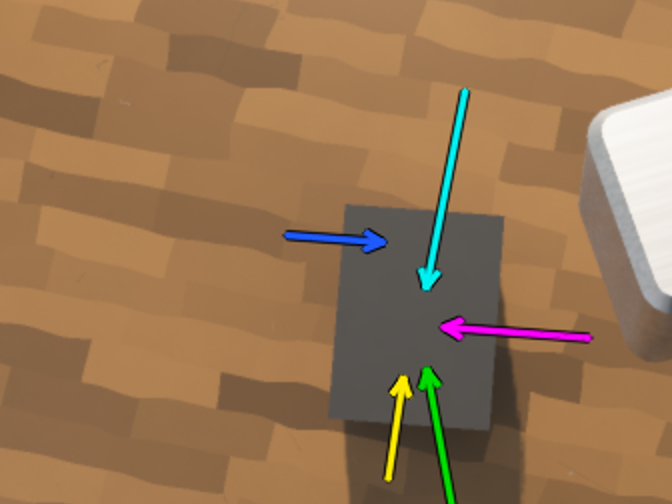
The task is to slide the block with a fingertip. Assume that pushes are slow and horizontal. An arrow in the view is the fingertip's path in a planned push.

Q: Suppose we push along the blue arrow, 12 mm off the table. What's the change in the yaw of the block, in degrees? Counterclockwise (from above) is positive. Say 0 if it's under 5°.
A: -26

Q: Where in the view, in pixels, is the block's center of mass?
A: (418, 322)
